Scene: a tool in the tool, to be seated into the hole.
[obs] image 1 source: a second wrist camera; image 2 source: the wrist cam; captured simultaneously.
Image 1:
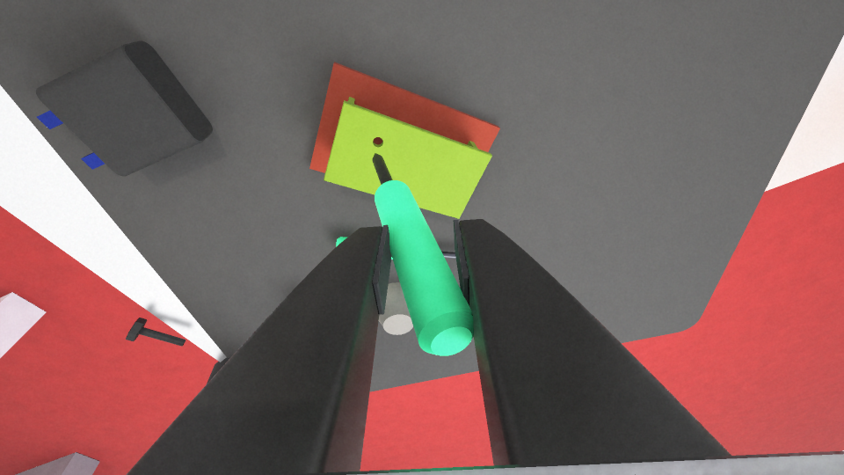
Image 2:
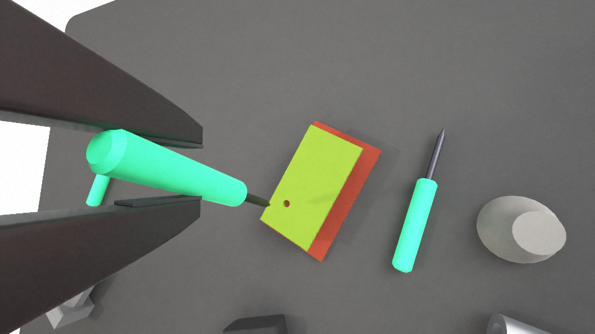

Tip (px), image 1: [375, 153]
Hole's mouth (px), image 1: [378, 142]
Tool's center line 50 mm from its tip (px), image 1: [399, 212]
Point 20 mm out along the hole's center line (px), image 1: [378, 159]
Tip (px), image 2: [270, 205]
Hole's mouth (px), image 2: [286, 203]
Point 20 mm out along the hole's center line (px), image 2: [274, 203]
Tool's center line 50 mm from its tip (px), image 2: [222, 188]
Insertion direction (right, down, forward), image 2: [0.32, 0.14, 0.94]
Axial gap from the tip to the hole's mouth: 21 mm
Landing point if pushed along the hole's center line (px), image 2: [282, 204]
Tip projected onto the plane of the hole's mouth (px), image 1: [375, 136]
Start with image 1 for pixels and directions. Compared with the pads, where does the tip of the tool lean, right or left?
Left
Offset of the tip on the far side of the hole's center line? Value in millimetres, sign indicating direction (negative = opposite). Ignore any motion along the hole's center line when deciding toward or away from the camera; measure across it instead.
-3
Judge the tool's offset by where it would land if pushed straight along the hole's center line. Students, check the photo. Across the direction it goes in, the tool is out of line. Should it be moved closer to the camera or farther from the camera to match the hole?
Farther
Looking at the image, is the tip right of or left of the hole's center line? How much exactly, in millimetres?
Left, 1 mm
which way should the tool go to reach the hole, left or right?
right
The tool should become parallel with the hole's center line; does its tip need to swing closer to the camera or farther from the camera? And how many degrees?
Closer, 1°
